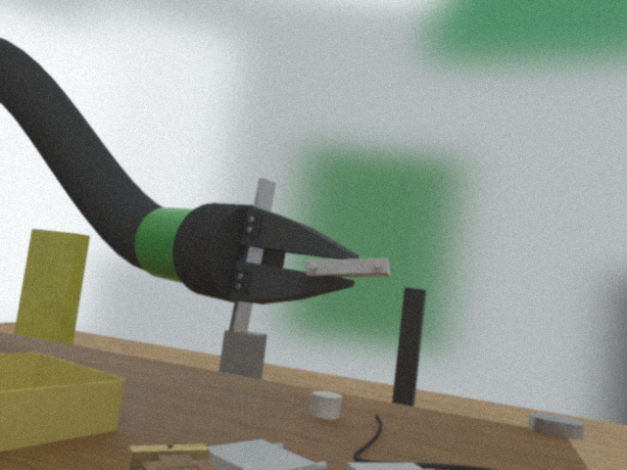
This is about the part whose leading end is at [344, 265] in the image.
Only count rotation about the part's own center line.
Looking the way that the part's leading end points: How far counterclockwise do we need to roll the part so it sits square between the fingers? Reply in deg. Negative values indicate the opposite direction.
11

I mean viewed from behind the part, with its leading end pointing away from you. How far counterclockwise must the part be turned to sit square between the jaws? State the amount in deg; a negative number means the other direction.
11

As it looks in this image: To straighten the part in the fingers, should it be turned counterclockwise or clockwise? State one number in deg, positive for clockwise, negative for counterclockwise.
11

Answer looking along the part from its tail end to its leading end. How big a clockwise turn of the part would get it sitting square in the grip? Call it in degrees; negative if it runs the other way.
-11
